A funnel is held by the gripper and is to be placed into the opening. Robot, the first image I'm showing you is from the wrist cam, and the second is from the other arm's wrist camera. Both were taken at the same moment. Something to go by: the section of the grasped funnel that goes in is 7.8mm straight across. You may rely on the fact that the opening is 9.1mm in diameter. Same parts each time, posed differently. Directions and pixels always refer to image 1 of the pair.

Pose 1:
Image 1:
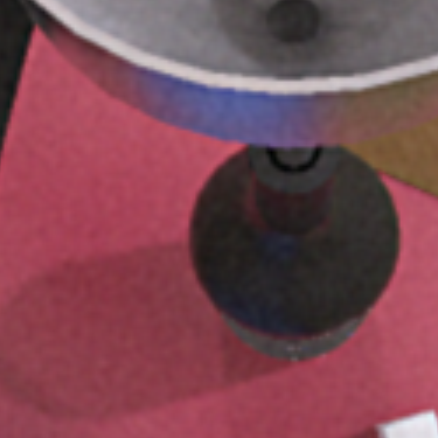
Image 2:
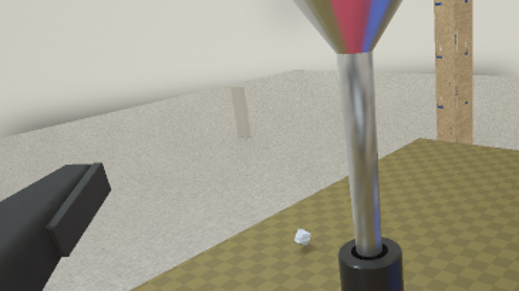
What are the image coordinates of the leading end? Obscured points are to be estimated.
(294, 147)
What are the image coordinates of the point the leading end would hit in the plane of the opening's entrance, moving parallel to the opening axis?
(294, 148)
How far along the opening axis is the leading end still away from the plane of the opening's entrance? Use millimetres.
0.2 mm

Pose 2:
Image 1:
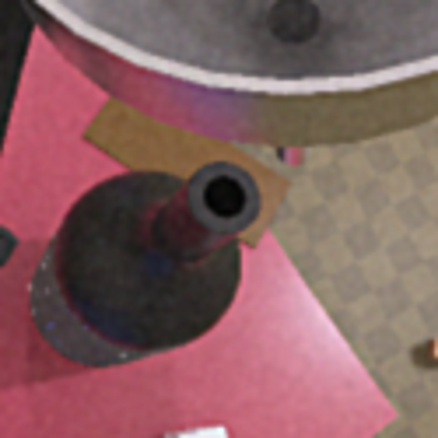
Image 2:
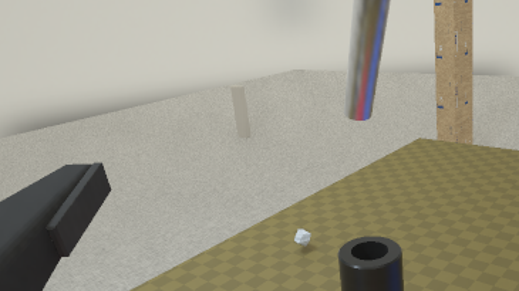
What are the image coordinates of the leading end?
(294, 147)
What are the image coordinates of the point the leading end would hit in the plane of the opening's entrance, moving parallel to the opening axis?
(232, 199)
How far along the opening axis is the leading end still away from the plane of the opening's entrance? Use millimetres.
33.6 mm
